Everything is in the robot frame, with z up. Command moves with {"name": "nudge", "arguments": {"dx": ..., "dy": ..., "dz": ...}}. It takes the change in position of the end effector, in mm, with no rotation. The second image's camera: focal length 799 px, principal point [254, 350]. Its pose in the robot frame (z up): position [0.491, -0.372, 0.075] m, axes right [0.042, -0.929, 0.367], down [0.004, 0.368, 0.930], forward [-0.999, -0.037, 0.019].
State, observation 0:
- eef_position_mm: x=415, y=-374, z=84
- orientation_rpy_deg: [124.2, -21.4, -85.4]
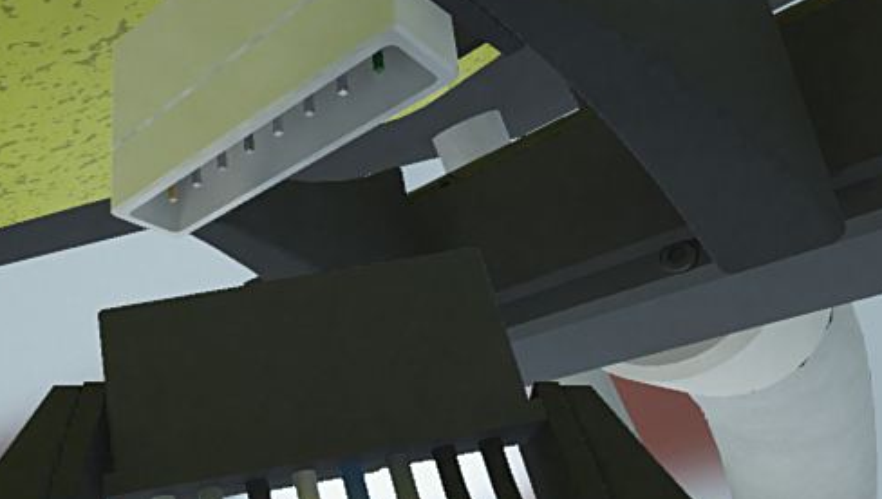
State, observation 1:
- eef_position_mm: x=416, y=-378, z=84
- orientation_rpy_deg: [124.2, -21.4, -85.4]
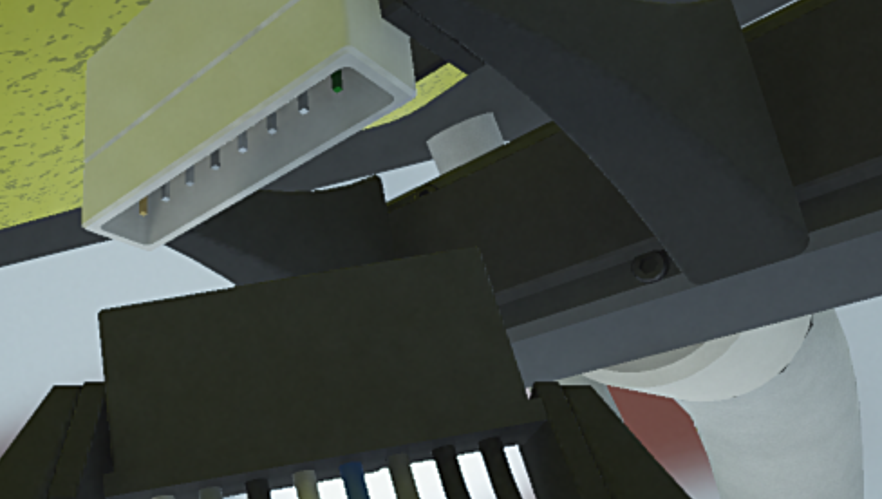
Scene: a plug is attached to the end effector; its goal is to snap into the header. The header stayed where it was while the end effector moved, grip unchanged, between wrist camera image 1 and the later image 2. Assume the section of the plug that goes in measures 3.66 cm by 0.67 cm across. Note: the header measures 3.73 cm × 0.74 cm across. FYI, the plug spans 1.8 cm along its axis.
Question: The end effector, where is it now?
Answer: x=416, y=-378, z=84
